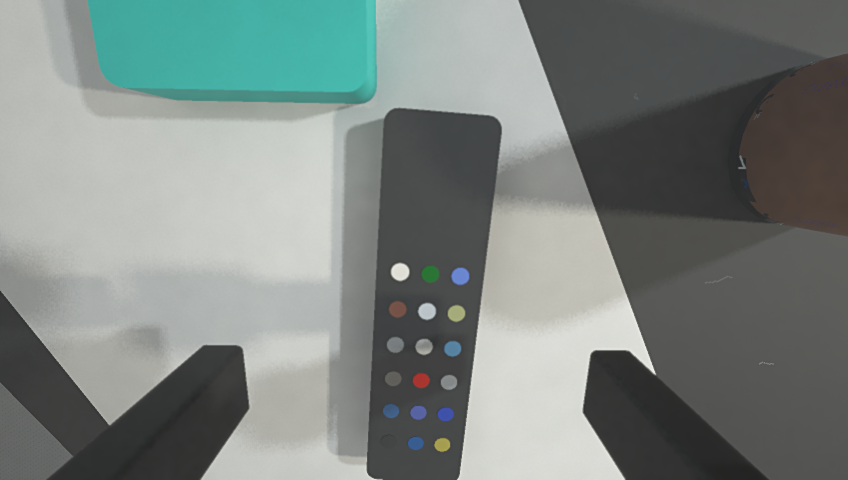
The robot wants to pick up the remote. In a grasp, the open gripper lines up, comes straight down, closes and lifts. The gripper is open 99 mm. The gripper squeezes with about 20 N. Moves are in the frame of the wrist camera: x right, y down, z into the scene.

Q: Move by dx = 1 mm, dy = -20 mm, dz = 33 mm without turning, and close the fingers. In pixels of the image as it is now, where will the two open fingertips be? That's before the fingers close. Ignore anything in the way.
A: (294, 290) and (547, 294)

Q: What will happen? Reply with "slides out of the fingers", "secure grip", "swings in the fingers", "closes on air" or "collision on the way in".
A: closes on air
